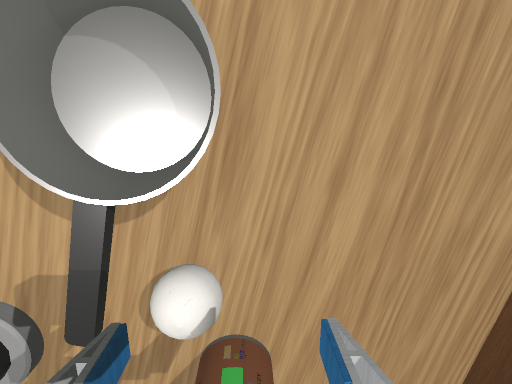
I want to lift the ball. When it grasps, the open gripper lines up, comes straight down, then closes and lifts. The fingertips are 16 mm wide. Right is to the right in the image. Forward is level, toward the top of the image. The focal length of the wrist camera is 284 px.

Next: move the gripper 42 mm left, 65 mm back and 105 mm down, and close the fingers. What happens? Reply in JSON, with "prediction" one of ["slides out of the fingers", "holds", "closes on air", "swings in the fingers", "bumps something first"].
{"prediction": "holds"}
